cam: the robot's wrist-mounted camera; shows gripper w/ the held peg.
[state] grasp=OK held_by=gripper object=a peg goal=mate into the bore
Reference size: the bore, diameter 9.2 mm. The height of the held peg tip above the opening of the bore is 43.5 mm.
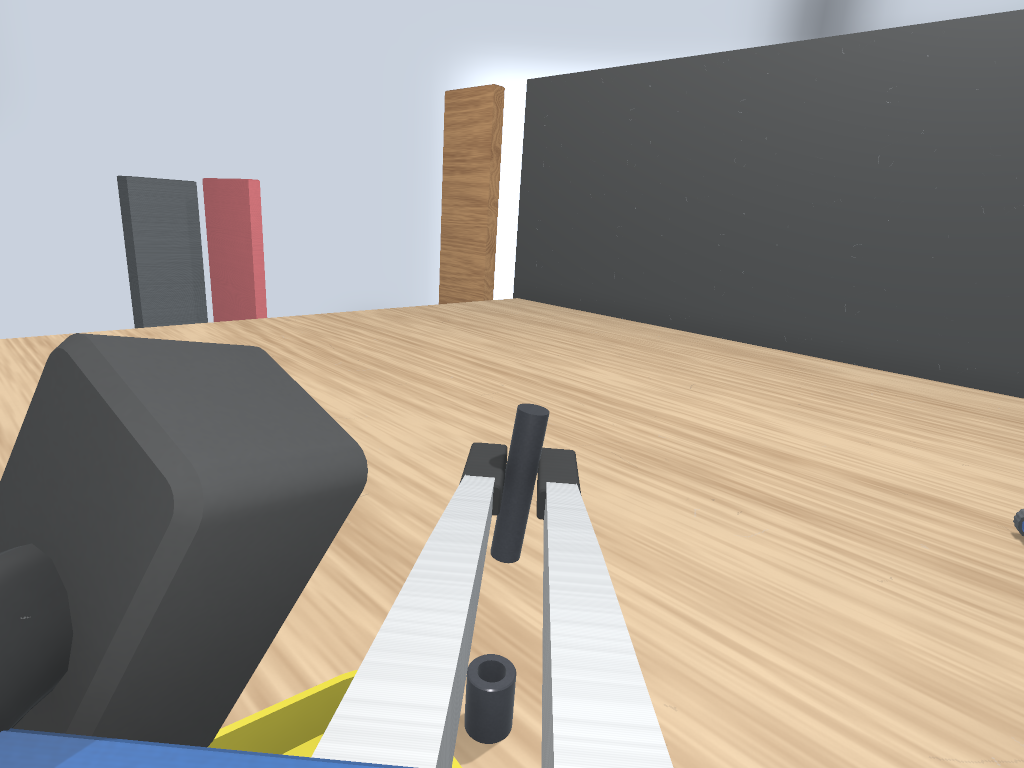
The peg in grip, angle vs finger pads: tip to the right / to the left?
left
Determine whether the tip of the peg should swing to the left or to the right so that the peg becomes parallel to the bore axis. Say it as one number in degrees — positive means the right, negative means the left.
6
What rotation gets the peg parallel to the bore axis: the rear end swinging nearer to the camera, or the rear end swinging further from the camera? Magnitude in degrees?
0 deg
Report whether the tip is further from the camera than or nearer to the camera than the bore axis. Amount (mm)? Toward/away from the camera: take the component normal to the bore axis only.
2.6 mm nearer
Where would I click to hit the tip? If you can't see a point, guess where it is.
(505, 554)
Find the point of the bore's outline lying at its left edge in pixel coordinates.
(477, 670)
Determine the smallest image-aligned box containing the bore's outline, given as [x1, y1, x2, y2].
[477, 660, 506, 682]
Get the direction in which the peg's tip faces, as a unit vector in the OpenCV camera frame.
[-0.17, 0.94, 0.28]
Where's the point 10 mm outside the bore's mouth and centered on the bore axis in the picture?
(493, 644)
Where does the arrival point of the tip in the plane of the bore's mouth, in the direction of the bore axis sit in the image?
(496, 677)
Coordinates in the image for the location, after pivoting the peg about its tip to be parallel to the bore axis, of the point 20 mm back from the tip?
(509, 491)
